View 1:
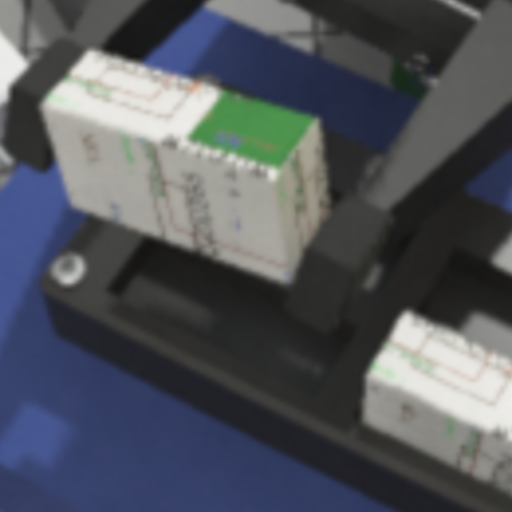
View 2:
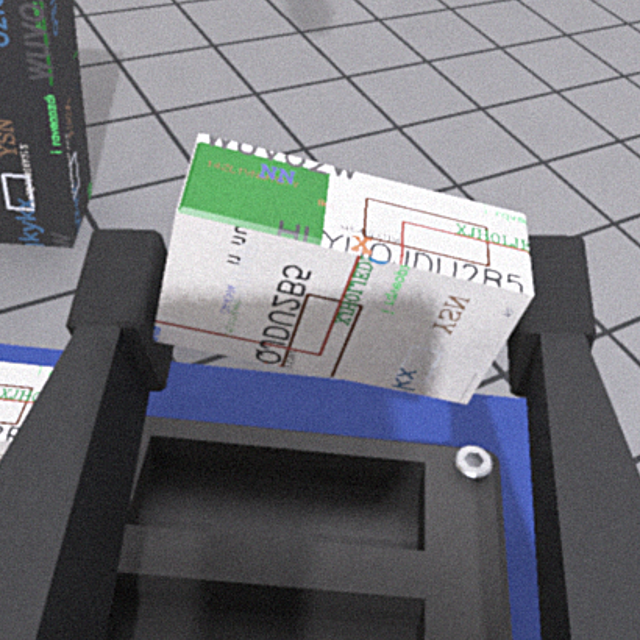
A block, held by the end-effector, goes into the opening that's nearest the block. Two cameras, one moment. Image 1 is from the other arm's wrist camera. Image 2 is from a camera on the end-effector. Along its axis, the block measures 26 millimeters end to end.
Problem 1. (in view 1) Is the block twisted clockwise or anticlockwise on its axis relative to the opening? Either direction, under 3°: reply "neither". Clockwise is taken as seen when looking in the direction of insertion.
neither
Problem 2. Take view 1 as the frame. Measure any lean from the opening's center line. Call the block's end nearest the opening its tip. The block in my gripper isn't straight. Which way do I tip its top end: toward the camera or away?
Toward the camera.
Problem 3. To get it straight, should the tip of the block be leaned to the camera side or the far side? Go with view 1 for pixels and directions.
Lean it 9.8° to the far side.
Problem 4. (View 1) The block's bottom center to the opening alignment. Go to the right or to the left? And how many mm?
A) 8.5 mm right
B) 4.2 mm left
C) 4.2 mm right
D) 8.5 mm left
C
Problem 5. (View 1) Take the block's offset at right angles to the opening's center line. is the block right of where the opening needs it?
no
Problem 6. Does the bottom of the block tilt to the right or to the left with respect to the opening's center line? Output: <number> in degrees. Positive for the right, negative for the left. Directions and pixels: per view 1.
4.9
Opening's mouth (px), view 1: [230, 308]
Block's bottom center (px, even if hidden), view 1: [199, 216]
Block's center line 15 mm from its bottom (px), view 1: [185, 155]
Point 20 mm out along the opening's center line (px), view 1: [226, 254]
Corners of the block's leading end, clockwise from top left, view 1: [118, 156], [327, 226], [288, 283], [77, 206]
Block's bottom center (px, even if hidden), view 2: [318, 335]
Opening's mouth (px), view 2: [283, 491]
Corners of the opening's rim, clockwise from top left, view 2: [150, 435], [425, 462], [425, 551], [124, 524]
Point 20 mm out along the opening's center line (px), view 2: [290, 413]
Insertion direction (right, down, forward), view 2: [-0.14, 0.76, 0.63]
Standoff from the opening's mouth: 34.3 mm
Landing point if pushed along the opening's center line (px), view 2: [303, 478]
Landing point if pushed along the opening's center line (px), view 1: [209, 313]
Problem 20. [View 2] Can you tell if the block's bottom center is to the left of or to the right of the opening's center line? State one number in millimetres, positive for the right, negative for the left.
3.1
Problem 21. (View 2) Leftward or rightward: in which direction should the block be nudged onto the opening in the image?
Leftward
